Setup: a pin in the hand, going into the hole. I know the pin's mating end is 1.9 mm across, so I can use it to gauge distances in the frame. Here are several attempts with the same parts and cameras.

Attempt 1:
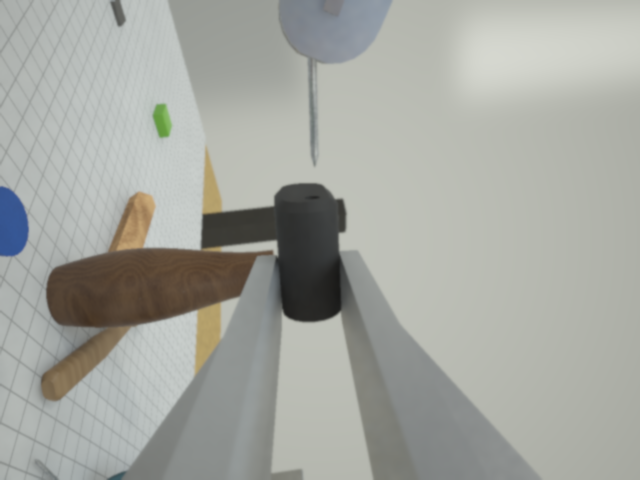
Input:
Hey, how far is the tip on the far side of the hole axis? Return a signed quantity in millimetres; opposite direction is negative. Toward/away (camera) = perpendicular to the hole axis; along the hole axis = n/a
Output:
0.1
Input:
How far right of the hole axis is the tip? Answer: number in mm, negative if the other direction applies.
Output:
1.0
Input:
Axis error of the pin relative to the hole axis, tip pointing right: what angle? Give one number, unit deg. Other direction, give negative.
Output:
-1
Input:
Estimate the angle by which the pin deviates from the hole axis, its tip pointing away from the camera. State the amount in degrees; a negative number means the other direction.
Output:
10
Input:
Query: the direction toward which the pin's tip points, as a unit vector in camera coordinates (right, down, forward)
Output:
[0.02, 0.88, 0.47]
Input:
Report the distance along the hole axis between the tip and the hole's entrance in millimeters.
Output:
6.9 mm

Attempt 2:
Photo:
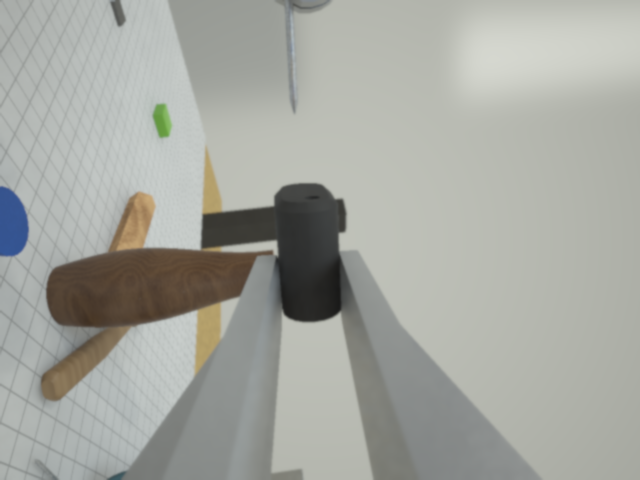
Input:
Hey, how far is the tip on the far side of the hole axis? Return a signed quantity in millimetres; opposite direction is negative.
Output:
3.5
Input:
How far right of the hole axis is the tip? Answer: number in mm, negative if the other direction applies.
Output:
-2.9
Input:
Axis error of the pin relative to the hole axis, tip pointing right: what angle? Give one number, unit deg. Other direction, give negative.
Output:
0
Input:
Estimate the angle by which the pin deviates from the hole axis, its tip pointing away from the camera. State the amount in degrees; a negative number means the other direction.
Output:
-1
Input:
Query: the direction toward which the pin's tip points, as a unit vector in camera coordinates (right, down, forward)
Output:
[0.04, 0.96, 0.28]
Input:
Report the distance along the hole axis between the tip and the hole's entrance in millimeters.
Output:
18.4 mm

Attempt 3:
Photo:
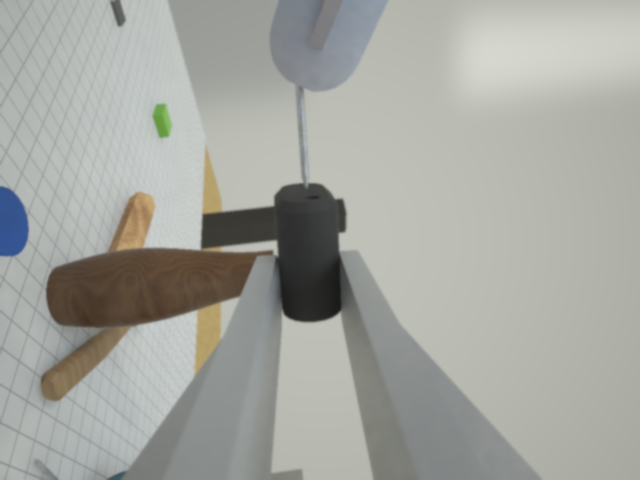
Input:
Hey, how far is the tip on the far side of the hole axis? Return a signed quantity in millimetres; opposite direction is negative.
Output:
0.7
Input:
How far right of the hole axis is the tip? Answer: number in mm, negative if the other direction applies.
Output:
-1.2
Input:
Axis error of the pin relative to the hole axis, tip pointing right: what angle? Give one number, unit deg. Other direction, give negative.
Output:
1
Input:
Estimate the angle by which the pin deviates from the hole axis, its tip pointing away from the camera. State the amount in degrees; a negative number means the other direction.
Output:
-6
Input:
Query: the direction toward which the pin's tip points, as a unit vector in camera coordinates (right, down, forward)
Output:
[0.06, 0.98, 0.21]
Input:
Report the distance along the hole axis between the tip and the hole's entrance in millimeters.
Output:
1.8 mm

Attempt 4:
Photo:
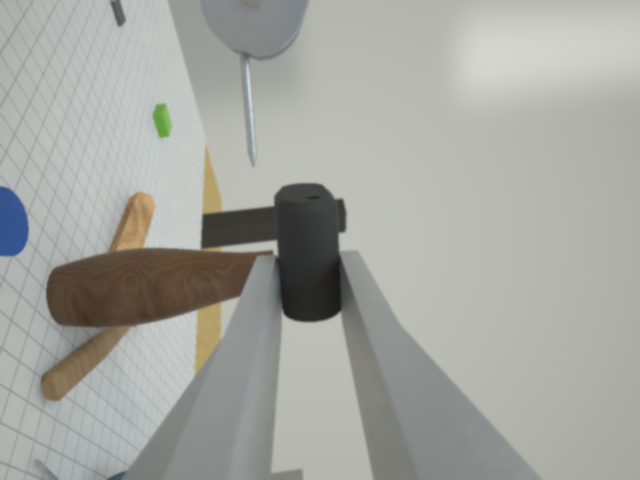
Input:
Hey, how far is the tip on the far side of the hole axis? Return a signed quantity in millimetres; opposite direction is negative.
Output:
-9.5
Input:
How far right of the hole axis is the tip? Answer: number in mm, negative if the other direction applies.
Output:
-12.0
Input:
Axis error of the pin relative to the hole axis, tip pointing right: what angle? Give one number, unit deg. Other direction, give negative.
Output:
0
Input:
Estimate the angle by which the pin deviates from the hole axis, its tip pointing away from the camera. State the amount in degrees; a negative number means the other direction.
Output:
-15
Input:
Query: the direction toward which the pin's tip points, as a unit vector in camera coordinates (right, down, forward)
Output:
[0.08, 1.00, 0.05]
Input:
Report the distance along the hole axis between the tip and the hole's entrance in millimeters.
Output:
8.9 mm

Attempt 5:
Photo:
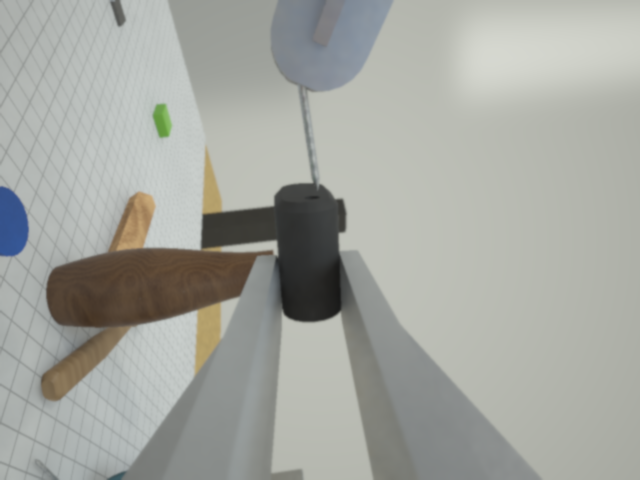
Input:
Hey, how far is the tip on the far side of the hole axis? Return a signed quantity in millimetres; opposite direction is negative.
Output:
0.1
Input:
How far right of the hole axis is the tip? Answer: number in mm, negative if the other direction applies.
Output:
1.3
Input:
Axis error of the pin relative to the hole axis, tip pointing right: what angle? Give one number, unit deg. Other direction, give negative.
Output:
5
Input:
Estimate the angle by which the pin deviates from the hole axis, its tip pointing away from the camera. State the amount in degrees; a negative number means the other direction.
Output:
6
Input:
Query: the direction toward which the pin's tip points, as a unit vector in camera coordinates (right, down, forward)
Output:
[0.14, 0.91, 0.40]
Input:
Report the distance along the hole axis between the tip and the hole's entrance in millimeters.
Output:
1.6 mm

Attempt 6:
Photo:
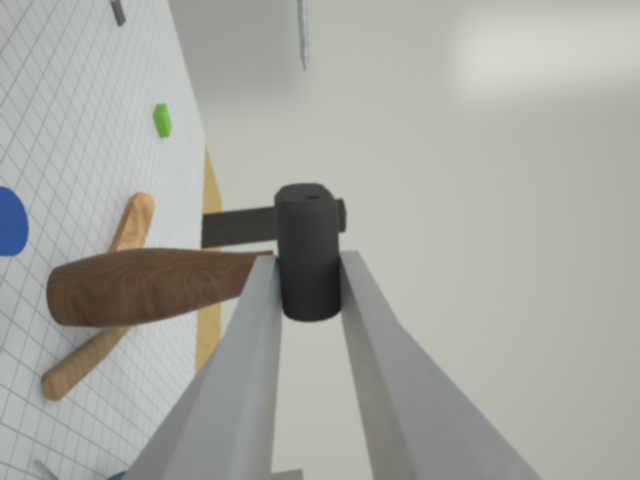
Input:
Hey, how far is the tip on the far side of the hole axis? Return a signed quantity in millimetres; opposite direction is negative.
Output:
0.0
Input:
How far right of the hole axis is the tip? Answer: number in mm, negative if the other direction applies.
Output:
0.0
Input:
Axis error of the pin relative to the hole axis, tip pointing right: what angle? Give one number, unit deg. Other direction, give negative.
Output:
0
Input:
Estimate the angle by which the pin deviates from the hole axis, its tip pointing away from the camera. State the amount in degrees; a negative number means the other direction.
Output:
0
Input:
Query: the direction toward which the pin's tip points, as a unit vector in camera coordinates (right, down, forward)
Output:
[0.05, 0.95, 0.30]
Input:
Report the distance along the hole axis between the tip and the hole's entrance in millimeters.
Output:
27.0 mm

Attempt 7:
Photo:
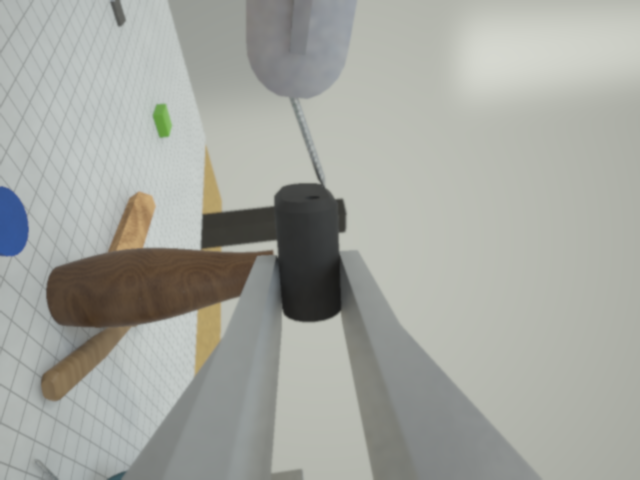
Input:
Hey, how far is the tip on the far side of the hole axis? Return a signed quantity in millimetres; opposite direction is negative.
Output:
1.9
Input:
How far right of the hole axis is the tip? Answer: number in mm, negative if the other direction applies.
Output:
3.1
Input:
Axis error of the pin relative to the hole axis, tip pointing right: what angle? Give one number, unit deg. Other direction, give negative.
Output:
15
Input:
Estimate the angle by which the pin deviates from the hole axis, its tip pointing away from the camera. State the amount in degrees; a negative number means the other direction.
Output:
12
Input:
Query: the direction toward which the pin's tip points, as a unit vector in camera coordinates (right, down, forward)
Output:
[0.31, 0.82, 0.48]
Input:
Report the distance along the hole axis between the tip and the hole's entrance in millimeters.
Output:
1.6 mm

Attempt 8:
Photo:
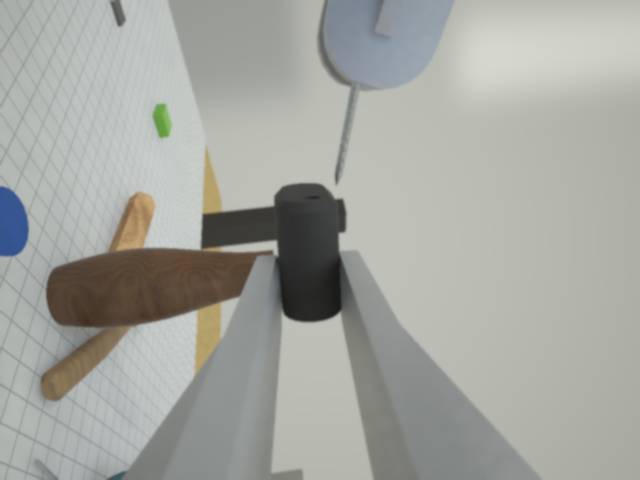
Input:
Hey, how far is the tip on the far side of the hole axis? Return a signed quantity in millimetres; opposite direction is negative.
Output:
0.2
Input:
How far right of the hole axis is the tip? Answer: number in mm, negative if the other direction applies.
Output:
5.7
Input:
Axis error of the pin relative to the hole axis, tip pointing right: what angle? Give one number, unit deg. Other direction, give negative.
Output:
-11
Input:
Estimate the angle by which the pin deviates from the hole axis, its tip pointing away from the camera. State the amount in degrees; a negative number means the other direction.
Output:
22
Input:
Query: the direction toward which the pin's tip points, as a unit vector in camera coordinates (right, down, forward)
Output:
[-0.14, 0.77, 0.63]
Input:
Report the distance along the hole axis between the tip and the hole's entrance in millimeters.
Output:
2.6 mm
